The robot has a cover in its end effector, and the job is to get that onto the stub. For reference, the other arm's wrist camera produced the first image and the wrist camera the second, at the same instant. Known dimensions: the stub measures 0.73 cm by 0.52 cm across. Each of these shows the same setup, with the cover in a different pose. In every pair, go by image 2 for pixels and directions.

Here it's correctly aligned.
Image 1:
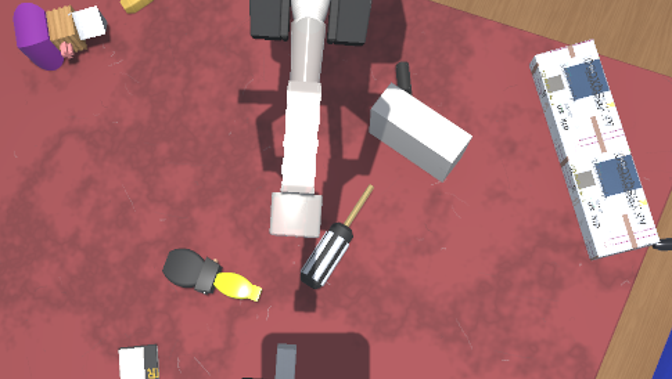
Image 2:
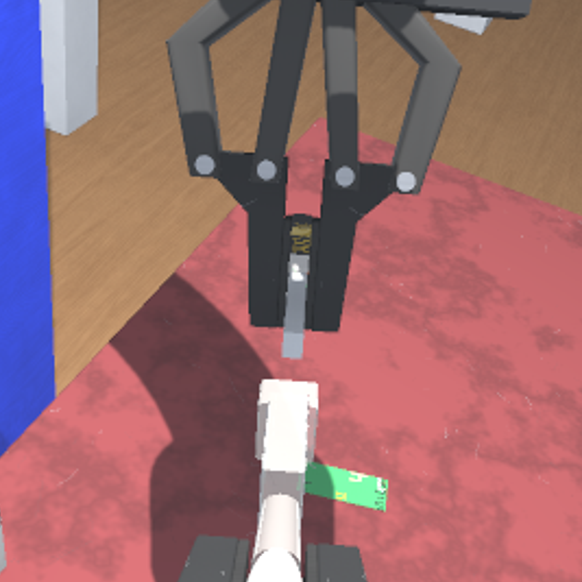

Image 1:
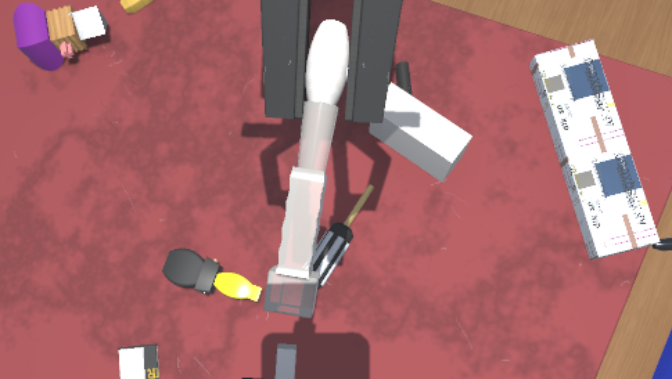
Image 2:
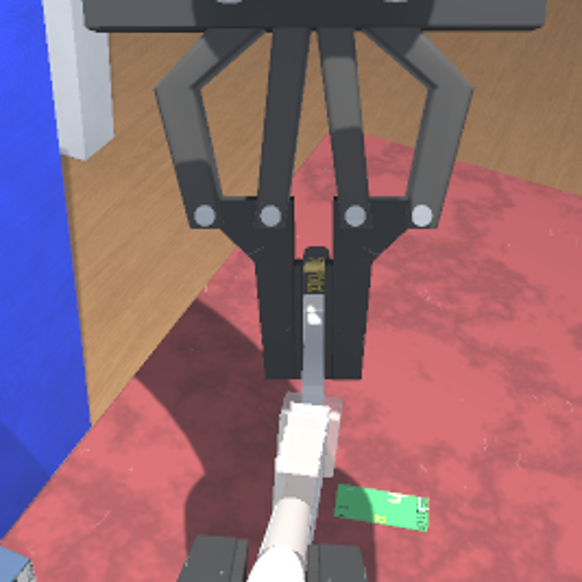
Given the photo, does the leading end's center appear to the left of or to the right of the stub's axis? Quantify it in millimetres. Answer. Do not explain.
0.0 mm
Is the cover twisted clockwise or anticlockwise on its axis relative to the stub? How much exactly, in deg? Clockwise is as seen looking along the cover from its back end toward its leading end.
5° clockwise
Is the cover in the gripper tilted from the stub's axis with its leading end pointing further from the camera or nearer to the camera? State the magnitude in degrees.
4° further
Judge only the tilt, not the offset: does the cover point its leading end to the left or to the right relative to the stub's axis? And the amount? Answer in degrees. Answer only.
5° right
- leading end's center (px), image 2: (311, 422)
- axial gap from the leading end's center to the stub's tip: 10.2 mm

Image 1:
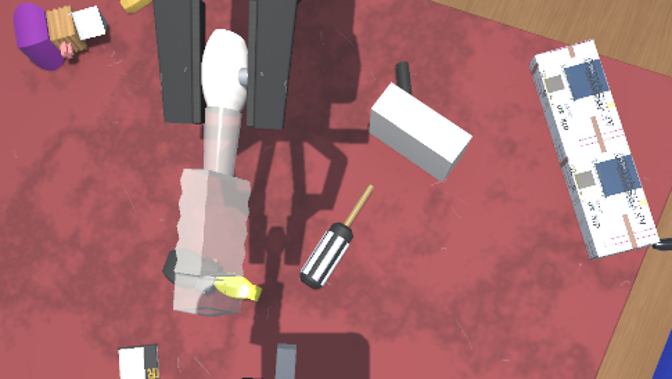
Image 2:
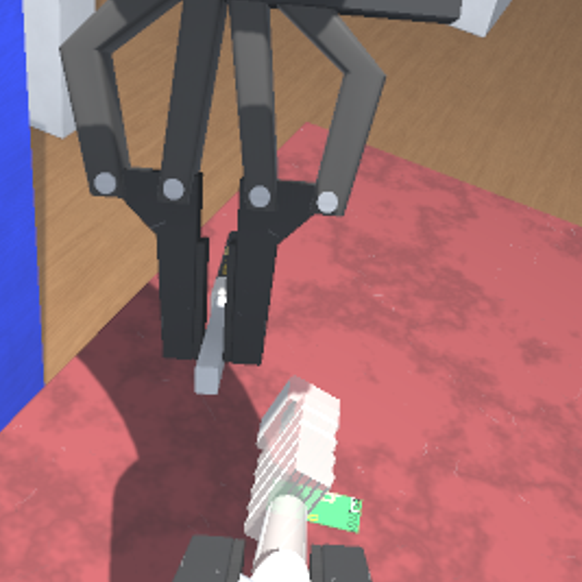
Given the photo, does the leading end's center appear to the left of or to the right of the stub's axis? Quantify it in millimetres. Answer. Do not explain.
22.3 mm right
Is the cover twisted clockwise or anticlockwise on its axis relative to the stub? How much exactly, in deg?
27° clockwise
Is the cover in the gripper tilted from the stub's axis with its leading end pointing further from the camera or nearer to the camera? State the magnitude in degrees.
0°
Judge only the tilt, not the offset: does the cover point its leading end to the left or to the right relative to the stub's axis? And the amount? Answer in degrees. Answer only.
2° right
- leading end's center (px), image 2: (300, 410)
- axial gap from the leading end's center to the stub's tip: 8.0 mm

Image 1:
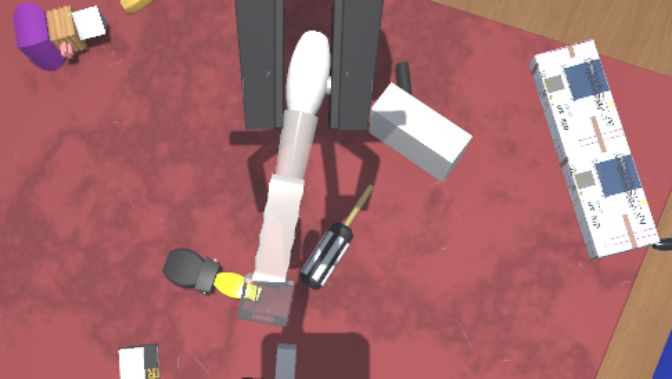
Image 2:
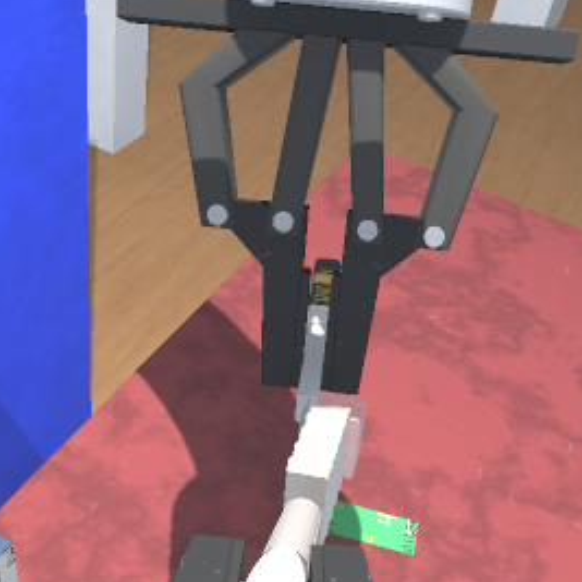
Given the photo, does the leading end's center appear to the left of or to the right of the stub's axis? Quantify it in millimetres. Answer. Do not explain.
6.8 mm right
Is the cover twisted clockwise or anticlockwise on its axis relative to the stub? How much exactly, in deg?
0°
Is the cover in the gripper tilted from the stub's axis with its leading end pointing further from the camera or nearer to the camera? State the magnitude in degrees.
2° further
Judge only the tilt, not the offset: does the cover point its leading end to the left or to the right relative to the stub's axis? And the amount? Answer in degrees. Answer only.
7° right
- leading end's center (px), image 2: (335, 422)
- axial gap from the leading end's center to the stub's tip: 7.7 mm

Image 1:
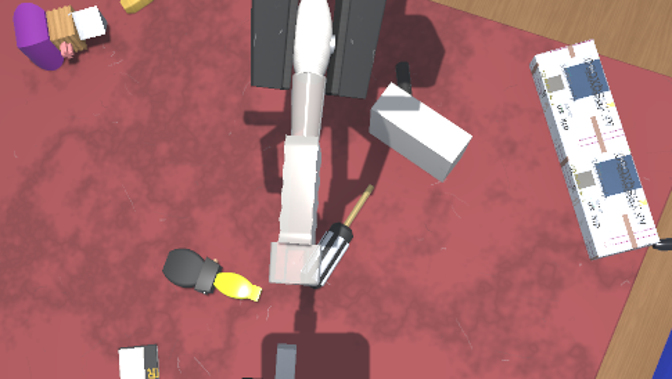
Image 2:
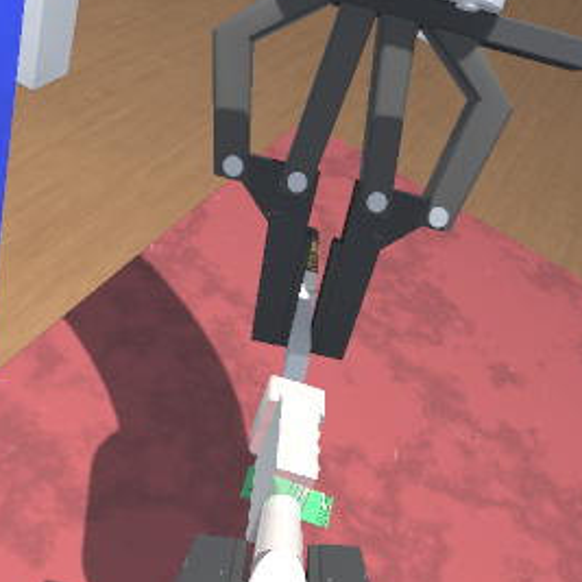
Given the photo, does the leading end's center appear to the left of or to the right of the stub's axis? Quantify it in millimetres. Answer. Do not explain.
1.2 mm left
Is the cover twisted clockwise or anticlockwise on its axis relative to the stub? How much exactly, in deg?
5° clockwise
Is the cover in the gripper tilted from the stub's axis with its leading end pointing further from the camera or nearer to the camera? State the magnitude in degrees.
0°
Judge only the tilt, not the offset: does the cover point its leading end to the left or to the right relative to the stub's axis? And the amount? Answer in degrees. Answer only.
0°
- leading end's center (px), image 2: (288, 408)
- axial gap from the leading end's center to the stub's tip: 17.5 mm
